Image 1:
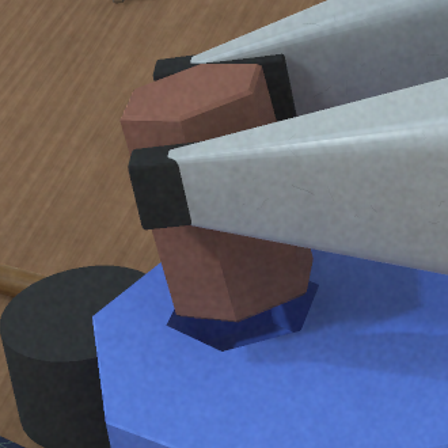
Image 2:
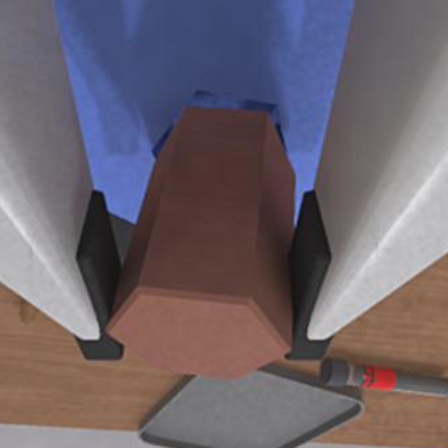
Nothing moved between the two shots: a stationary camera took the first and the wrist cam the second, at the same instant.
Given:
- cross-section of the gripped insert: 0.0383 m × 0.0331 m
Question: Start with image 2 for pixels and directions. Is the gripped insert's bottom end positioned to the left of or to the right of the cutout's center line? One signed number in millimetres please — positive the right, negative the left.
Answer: 0.3

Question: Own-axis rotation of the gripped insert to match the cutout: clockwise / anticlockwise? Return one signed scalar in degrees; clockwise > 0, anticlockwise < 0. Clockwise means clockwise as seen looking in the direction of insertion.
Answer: 10

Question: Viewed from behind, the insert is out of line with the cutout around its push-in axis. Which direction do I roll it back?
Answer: Clockwise

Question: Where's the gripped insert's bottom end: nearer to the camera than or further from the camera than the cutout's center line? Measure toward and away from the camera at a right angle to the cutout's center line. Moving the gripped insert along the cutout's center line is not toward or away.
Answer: nearer

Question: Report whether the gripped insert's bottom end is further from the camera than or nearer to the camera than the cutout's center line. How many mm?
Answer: nearer, 1.5 mm

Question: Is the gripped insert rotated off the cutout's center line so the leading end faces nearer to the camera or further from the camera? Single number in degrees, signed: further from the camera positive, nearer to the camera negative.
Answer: -6

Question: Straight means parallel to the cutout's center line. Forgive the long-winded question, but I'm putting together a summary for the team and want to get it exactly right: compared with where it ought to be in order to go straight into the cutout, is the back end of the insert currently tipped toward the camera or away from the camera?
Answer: Away
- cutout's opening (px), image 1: (243, 305)
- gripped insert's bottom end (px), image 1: (246, 289)
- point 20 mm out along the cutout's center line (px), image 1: (231, 237)
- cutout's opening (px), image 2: (222, 162)
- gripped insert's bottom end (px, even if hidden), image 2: (224, 166)
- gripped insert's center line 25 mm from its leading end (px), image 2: (213, 235)
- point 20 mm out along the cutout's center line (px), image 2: (225, 206)
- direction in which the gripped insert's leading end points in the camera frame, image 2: [0.13, -0.85, 0.50]
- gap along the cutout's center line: 4.5 mm
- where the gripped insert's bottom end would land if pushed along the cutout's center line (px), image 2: (223, 157)
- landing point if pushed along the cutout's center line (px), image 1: (248, 305)
